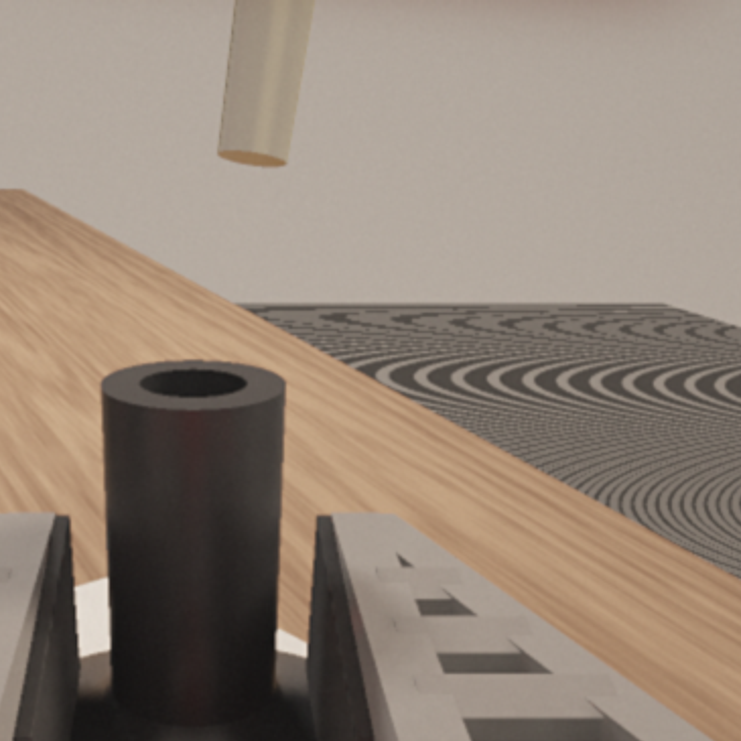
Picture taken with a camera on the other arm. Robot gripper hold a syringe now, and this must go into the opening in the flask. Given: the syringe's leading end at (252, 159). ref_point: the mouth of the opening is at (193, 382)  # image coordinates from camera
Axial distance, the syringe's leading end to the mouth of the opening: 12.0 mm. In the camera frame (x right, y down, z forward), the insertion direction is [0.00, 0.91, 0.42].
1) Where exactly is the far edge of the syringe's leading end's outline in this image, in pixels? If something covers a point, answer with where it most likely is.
(249, 165)
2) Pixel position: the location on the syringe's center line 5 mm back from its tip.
(266, 57)
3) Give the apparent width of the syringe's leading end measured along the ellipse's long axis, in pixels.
70 px
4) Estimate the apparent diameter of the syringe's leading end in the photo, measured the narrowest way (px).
14 px
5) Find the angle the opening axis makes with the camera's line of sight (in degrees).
75°
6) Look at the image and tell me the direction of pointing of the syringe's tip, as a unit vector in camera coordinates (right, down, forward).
[-0.14, 0.98, 0.17]
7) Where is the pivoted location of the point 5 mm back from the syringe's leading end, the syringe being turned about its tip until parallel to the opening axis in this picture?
(254, 52)
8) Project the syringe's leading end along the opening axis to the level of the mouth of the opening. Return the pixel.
(247, 385)
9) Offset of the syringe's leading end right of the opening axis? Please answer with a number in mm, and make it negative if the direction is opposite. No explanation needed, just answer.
3.1
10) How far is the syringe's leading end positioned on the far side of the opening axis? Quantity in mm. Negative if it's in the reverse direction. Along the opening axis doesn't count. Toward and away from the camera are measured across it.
-0.5
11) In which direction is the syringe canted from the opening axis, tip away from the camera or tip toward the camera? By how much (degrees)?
Toward, 15°
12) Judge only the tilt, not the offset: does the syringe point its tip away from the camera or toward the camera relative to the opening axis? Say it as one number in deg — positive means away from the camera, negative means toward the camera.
-15
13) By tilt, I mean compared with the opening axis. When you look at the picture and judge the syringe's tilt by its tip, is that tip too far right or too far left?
The tip is too far left.
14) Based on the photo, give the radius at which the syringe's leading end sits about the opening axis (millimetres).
3.1 mm
